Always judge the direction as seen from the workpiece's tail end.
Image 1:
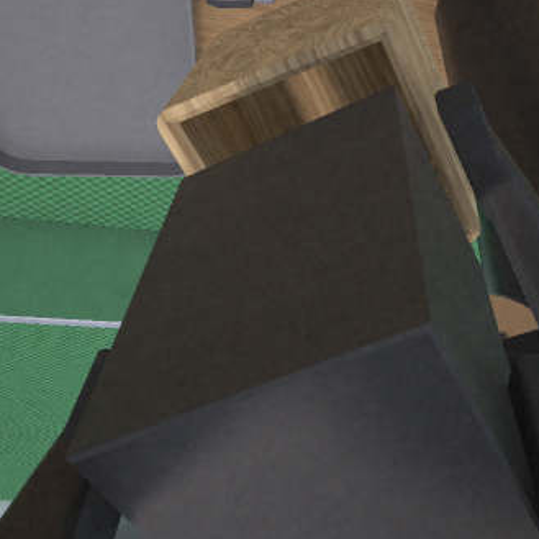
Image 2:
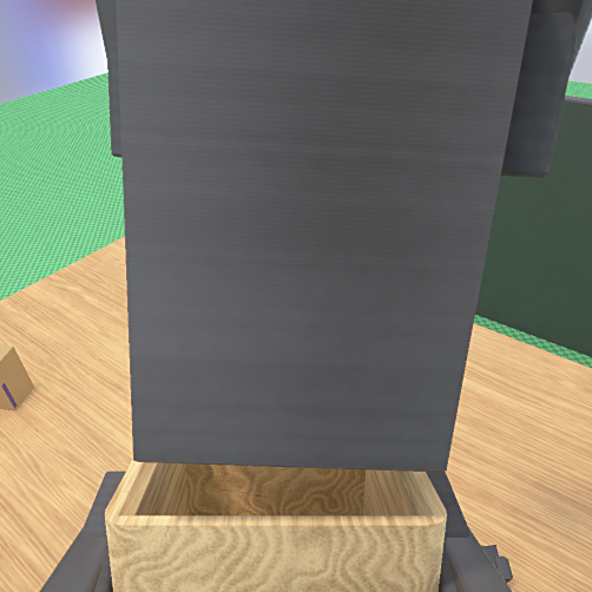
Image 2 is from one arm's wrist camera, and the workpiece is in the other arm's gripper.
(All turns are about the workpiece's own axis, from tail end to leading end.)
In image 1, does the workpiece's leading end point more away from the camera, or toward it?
away
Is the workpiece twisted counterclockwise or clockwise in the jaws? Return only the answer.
counterclockwise
